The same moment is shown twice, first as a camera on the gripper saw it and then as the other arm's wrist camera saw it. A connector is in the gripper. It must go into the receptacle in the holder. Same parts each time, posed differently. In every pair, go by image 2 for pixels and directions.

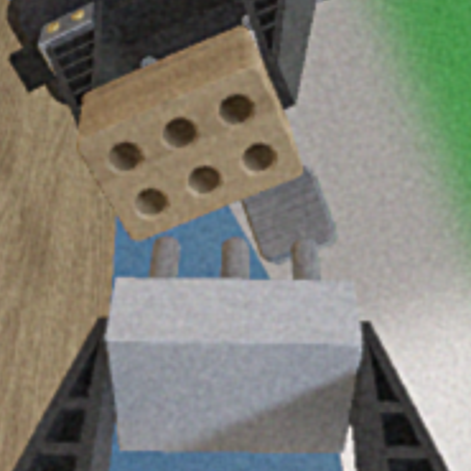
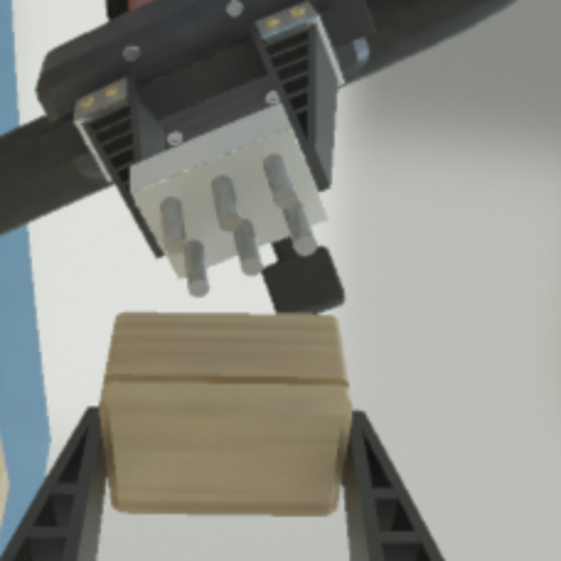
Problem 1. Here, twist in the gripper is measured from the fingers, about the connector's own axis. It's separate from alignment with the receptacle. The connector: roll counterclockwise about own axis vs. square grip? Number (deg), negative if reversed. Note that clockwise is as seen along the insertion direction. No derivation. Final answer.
0
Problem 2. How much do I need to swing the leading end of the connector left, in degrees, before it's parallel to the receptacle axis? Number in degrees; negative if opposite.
6
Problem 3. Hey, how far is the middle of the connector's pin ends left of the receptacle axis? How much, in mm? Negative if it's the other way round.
-3
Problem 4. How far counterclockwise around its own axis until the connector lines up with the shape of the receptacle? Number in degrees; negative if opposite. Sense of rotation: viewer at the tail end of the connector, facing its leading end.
23
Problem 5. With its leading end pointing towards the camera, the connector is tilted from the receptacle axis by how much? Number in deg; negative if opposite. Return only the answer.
0
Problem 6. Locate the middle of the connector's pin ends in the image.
(241, 245)

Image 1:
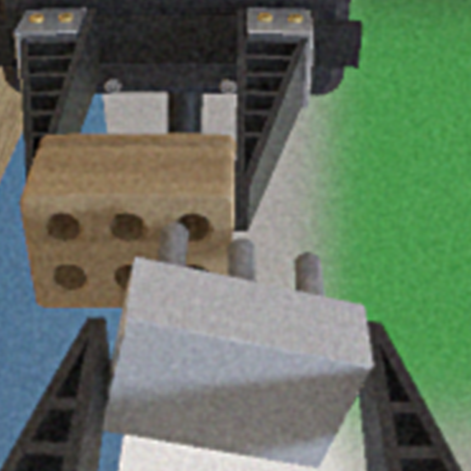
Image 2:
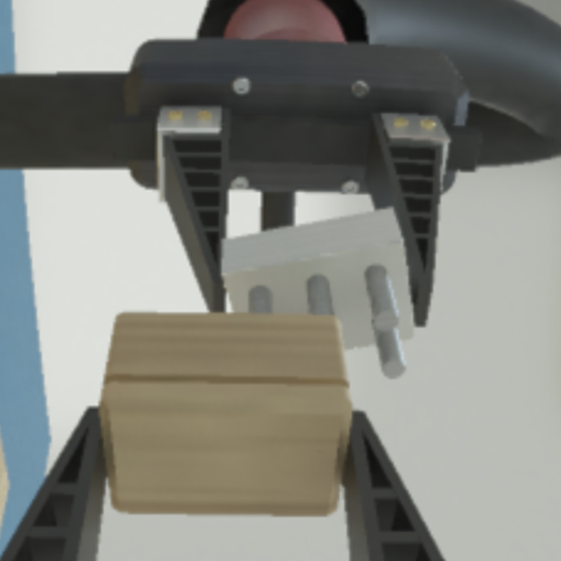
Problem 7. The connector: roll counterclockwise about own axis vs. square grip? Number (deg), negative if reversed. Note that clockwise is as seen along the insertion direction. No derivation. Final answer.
-14
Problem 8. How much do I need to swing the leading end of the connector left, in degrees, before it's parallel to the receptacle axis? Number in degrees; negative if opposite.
0
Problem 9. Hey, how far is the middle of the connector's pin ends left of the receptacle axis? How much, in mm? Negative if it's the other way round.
-19
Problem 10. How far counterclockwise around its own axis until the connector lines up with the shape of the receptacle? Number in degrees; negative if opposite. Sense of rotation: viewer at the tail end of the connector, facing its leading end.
14
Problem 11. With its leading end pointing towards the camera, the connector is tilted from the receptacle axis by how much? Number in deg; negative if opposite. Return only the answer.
0
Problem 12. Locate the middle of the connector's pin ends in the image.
(329, 356)

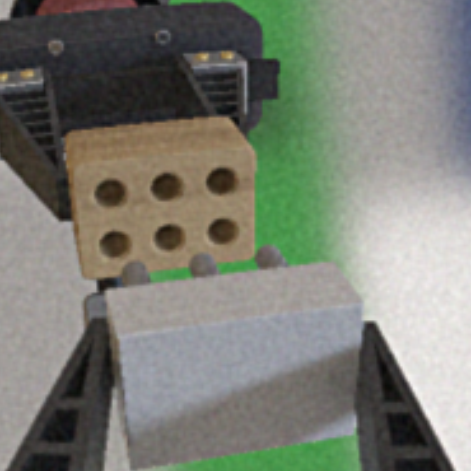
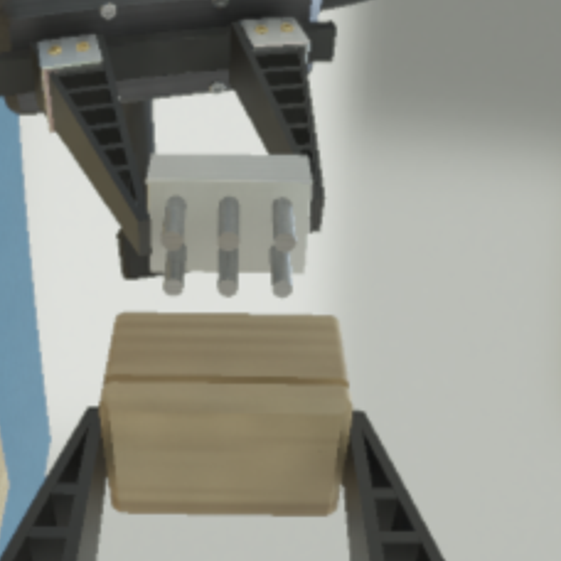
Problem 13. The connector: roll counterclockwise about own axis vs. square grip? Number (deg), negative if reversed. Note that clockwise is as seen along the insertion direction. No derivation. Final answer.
1
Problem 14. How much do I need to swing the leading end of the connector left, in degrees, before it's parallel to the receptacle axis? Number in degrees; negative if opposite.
0
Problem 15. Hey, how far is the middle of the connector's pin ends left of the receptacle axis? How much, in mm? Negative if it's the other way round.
0
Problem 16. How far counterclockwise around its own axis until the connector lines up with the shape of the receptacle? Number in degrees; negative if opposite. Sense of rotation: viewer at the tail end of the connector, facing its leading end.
0
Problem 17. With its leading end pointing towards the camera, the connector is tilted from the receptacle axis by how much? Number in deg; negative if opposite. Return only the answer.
0
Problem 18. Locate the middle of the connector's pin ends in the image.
(228, 265)
